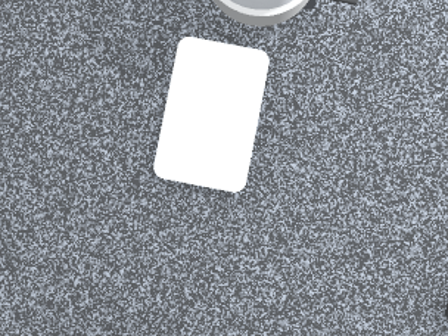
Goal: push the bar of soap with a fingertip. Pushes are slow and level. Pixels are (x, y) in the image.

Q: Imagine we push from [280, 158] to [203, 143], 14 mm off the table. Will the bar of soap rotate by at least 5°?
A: Yes
